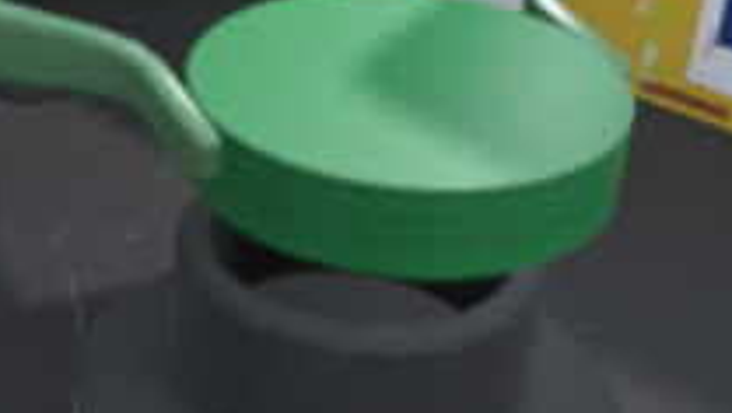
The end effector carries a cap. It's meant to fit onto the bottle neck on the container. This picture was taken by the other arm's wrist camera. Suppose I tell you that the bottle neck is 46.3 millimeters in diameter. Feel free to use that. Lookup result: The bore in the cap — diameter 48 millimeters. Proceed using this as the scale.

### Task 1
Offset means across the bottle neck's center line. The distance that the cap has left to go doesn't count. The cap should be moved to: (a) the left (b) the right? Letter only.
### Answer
a
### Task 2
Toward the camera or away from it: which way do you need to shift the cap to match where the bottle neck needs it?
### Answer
Toward
